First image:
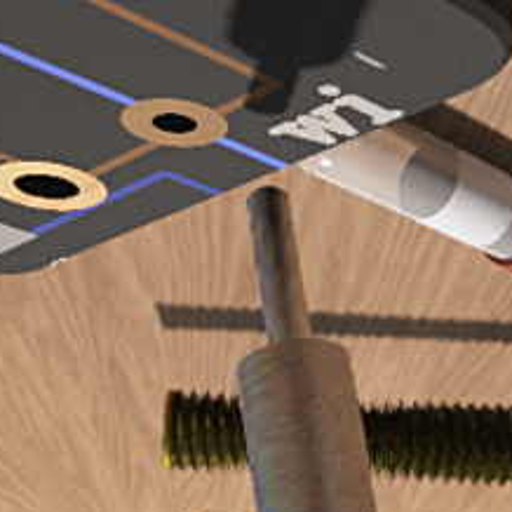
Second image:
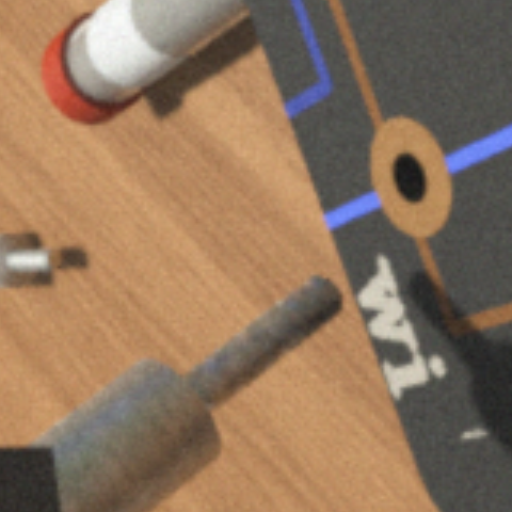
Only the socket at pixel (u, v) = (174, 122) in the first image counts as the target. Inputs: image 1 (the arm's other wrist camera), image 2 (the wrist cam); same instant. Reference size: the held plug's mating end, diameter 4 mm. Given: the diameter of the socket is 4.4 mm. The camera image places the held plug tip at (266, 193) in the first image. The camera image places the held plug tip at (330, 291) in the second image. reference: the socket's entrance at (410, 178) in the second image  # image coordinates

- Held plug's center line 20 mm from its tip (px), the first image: (296, 385)
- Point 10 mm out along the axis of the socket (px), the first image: (168, 222)
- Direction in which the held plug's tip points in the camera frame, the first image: [-0.15, -0.93, 0.33]
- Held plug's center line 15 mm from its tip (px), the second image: (203, 389)
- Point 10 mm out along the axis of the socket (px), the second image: (313, 213)
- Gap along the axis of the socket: 6.8 mm
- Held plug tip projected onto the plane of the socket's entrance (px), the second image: (392, 267)
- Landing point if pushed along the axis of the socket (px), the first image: (270, 126)
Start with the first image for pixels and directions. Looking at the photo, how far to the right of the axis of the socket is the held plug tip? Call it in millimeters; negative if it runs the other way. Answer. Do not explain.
9.1
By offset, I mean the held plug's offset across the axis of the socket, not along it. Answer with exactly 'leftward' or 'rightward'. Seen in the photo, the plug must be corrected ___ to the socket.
leftward
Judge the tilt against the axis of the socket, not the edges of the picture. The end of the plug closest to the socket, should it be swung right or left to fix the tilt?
It should be swung right.
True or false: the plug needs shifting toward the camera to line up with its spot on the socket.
False
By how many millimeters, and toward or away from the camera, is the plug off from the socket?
1.1 mm toward the camera.
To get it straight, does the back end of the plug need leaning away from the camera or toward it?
Away from the camera
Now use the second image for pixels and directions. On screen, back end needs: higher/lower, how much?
Higher, 14.8°
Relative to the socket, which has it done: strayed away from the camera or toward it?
away
